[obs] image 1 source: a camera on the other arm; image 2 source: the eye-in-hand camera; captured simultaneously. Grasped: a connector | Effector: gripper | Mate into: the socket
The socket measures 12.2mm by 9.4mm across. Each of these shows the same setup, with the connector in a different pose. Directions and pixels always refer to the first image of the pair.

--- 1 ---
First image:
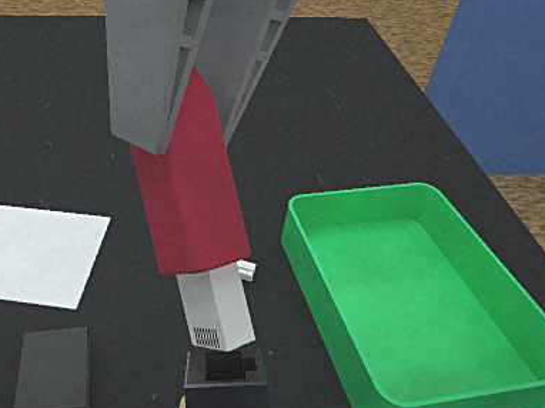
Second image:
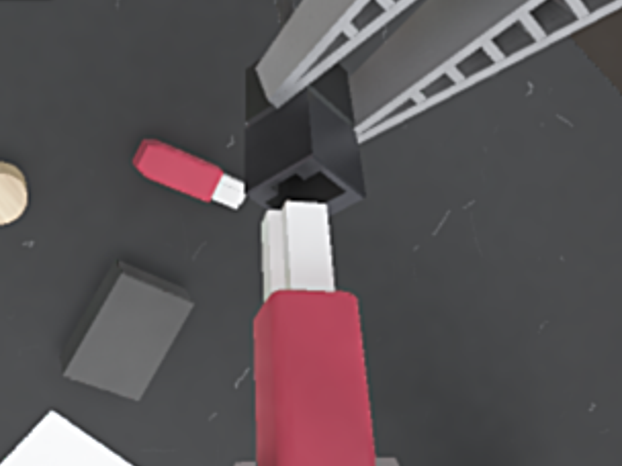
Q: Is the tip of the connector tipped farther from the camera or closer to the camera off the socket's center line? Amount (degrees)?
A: 7° closer
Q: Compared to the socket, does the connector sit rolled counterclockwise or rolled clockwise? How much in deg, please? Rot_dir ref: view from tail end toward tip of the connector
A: 36° counterclockwise
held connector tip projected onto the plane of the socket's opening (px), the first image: (224, 360)
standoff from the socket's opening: 3.4 mm

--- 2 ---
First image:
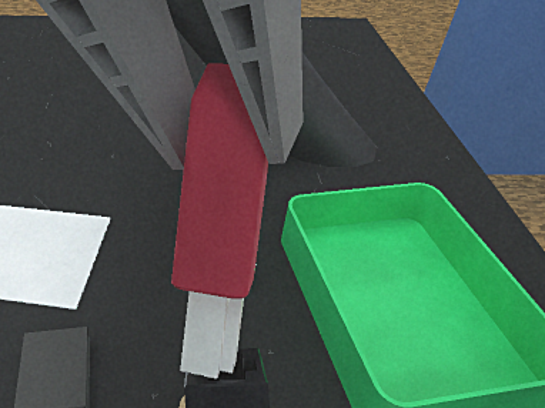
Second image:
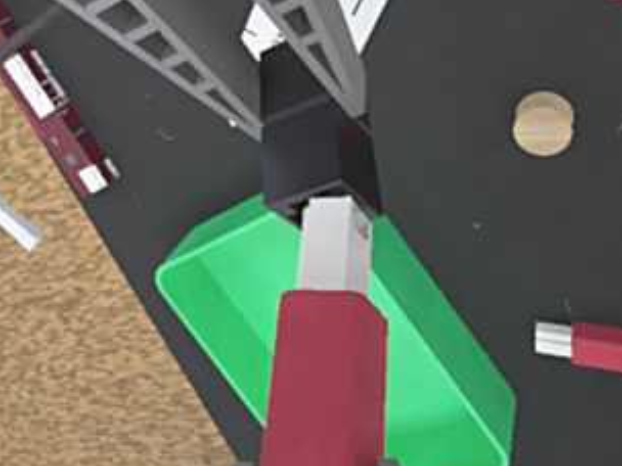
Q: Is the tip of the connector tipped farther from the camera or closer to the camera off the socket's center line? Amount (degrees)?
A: 1° farther
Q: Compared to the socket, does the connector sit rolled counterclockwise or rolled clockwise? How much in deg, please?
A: 10° clockwise
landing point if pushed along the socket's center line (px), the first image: (205, 368)
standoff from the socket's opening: 1.1 mm

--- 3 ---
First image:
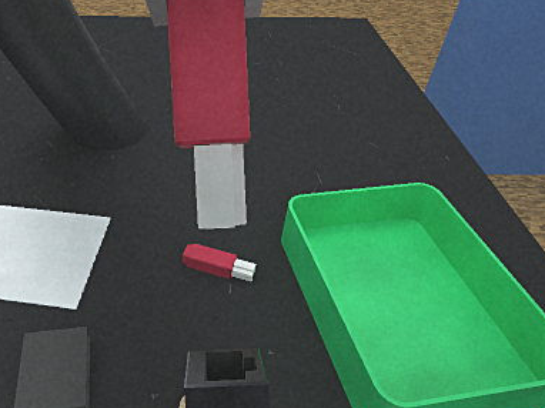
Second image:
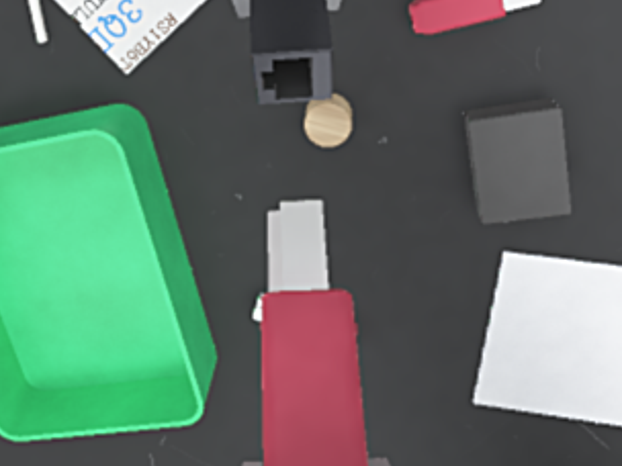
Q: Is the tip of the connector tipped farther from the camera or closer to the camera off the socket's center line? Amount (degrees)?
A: 1° closer
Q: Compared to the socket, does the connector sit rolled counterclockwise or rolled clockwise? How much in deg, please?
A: 0°
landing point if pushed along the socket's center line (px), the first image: (225, 357)
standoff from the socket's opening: 26.0 mm

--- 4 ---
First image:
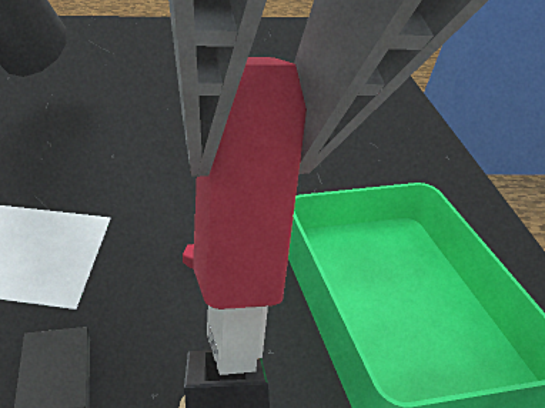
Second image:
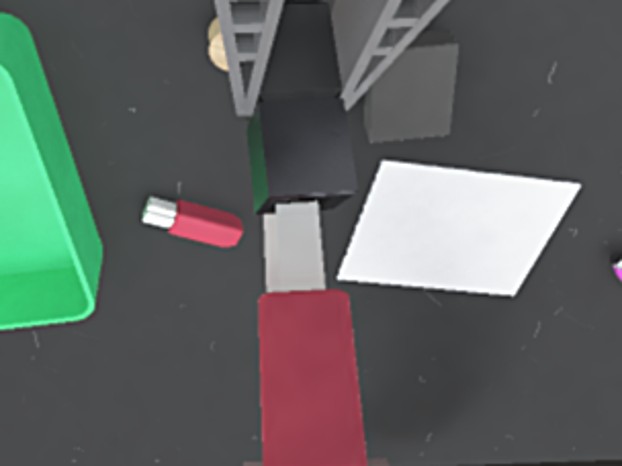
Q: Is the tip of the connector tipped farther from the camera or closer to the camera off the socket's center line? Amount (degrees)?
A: 17° farther
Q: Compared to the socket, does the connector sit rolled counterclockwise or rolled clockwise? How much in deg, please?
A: 12° counterclockwise
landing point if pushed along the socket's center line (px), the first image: (230, 362)
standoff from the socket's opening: 2.0 mm
